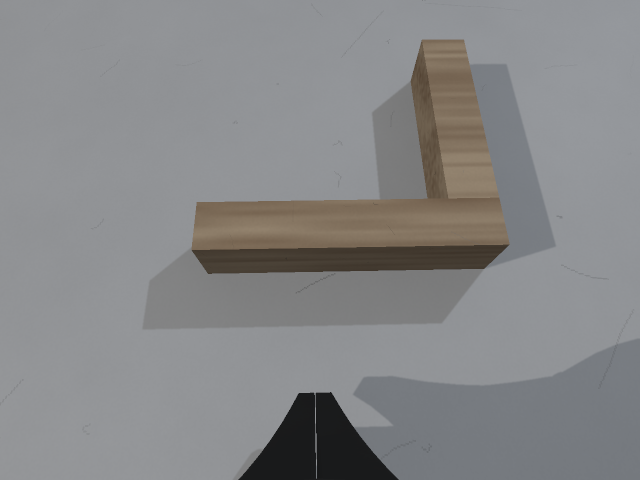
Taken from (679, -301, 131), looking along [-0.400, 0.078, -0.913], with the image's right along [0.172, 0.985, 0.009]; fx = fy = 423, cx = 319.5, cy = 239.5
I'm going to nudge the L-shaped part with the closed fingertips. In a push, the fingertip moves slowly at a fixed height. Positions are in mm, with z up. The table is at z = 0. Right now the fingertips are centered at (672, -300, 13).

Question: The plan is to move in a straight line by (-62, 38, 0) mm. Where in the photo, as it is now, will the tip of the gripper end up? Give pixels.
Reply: (397, 179)

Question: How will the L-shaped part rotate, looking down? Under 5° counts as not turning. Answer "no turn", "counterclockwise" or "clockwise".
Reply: no turn
